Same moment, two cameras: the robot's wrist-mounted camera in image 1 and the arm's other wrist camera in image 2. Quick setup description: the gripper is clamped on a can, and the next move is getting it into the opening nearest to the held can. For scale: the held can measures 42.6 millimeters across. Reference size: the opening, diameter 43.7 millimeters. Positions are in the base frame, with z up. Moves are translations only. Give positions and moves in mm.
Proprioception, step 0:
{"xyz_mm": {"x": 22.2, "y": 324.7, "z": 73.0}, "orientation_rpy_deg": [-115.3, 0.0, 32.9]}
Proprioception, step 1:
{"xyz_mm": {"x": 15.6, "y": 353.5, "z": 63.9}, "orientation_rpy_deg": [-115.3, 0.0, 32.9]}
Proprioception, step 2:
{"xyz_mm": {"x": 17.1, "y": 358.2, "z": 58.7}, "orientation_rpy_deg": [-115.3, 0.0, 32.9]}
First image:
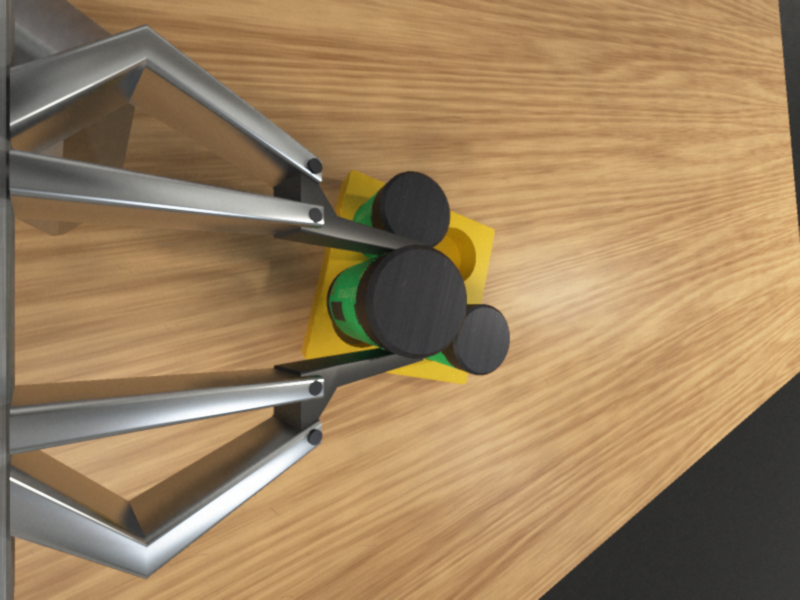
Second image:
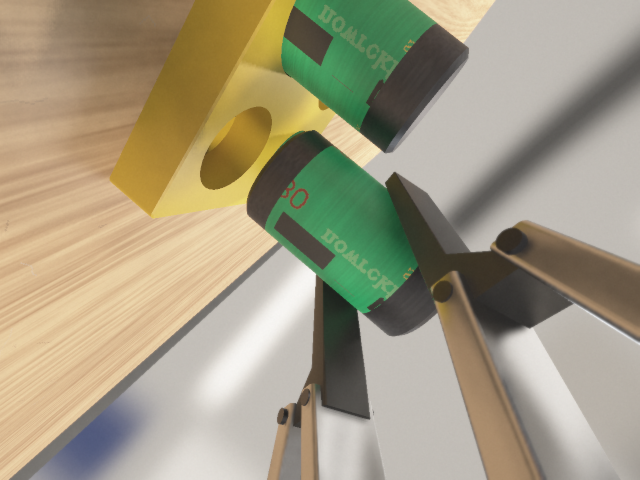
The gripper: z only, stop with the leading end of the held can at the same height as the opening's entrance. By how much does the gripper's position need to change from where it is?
{"x": 0.0, "y": 0.0, "z": -24.6}
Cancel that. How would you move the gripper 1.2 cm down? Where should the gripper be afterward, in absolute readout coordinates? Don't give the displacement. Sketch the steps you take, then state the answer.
Now at {"x": 17.1, "y": 358.2, "z": 58.7}
Move by {"x": 0.0, "y": 0.0, "z": -12.0}
x: 17.1 + 0.0 = 17.1
y: 358.2 + 0.0 = 358.2
z: 58.7 - 12.0 = 46.7
So: {"x": 17.1, "y": 358.2, "z": 46.7}
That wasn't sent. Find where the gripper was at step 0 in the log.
{"x": 22.2, "y": 324.7, "z": 73.0}
